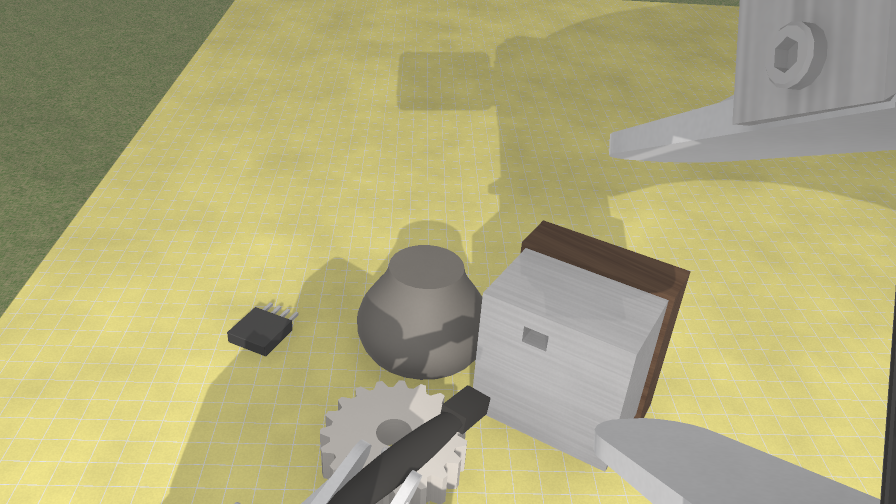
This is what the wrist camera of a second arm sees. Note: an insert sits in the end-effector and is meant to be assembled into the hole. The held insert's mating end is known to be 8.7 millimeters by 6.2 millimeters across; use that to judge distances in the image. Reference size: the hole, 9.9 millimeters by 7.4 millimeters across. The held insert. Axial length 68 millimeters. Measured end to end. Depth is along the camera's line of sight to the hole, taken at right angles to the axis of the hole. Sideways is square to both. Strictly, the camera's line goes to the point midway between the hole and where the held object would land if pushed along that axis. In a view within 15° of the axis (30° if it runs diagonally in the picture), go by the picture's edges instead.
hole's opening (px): (535, 338)
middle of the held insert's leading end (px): (477, 398)
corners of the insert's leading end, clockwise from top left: (468, 385), (490, 397), (487, 412), (465, 400)
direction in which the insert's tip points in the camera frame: [0.57, -0.28, 0.77]
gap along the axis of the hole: 47.4 mm
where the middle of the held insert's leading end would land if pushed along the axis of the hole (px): (541, 318)
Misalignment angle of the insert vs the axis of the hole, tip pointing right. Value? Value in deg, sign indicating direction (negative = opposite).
8
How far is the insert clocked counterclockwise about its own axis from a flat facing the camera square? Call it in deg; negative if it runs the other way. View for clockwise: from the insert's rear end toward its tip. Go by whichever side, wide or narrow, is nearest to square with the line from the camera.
30
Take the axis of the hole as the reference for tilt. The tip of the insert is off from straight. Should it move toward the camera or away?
toward
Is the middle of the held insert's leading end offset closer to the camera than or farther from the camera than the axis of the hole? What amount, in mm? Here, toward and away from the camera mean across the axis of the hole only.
closer, 9.8 mm
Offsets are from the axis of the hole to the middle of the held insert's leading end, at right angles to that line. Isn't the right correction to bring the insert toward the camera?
No
